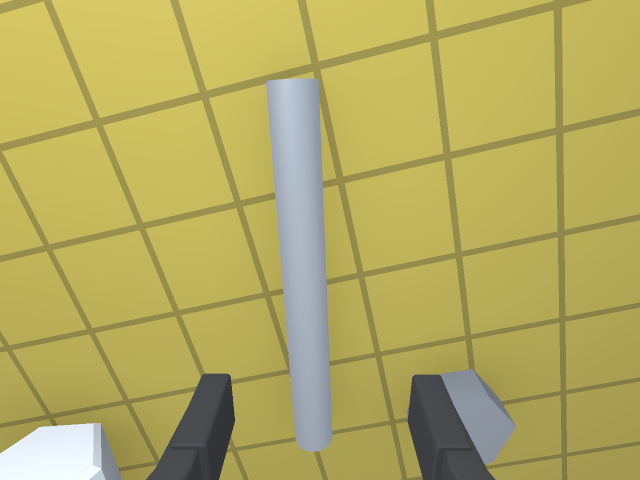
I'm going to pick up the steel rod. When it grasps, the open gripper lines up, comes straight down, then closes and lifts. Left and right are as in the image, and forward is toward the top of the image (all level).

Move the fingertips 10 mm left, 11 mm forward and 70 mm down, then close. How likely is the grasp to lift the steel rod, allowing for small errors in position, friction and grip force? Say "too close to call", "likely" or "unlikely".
likely
